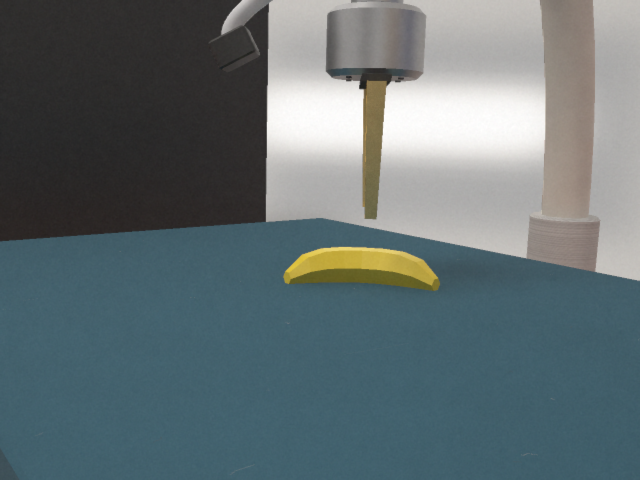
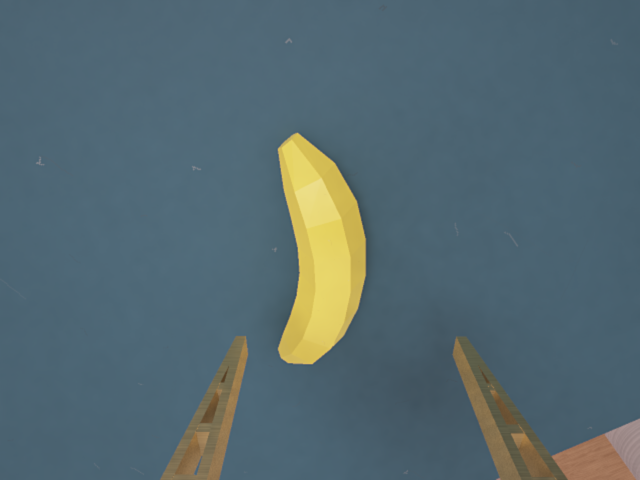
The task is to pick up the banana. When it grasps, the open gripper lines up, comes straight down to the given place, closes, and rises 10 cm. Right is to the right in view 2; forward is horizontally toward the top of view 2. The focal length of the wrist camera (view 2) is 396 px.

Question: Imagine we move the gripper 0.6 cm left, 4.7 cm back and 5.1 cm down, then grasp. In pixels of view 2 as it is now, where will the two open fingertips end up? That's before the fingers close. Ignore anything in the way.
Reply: (259, 346) and (403, 346)

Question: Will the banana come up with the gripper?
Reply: Yes

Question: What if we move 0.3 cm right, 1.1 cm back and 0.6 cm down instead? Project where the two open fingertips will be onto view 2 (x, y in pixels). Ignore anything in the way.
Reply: (258, 356) and (452, 357)
